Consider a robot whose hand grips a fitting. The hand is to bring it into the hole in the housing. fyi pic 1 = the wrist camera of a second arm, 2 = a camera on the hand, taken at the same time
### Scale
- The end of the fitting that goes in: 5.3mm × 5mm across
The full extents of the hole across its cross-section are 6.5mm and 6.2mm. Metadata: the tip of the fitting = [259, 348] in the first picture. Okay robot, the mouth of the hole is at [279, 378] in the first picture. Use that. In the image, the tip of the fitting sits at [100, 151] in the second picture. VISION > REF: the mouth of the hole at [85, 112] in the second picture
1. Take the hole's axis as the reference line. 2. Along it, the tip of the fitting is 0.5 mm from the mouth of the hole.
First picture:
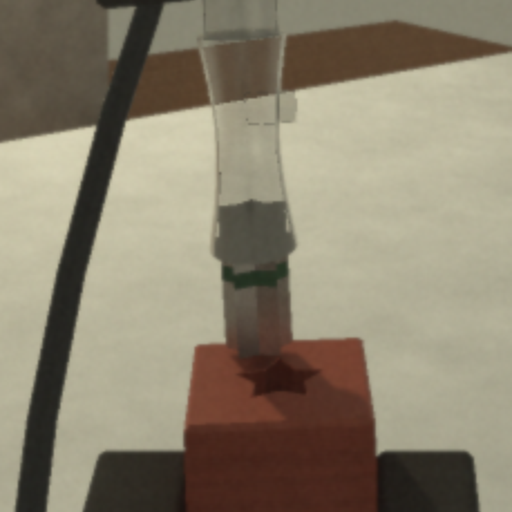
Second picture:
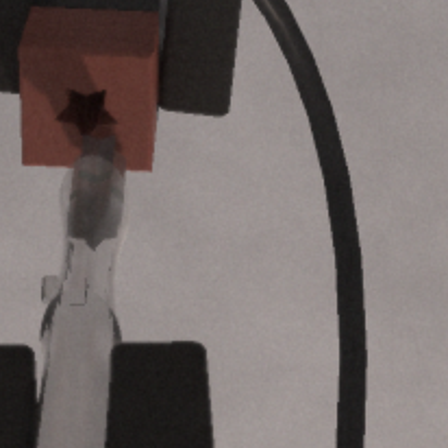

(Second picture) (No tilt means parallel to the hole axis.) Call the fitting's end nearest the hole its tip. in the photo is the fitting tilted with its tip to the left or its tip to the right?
left
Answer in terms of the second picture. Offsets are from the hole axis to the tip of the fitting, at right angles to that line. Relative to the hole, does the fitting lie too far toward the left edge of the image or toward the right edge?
It lies too far toward the right edge.
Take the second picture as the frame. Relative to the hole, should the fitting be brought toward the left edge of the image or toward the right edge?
It should be brought toward the left edge.
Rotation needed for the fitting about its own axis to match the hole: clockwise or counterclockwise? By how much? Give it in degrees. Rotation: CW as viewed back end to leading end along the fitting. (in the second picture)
clockwise, 1.4°
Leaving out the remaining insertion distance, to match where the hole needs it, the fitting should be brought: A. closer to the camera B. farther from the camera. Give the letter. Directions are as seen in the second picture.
A
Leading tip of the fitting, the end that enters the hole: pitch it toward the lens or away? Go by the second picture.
Away
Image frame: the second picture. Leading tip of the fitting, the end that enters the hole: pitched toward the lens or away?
Toward the lens
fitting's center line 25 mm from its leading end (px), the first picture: [241, 28]
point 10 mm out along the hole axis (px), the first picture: [276, 251]
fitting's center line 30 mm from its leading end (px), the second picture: [75, 395]
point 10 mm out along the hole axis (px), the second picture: [74, 168]
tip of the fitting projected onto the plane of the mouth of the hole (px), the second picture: [100, 148]
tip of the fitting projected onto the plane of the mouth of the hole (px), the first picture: [259, 355]
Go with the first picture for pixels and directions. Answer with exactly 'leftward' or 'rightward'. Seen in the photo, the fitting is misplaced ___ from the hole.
leftward
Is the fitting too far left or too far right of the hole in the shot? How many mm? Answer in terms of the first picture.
Left, 1.5 mm
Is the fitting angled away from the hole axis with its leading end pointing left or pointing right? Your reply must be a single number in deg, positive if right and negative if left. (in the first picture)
1.6
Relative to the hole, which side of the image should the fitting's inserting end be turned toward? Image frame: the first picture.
Left
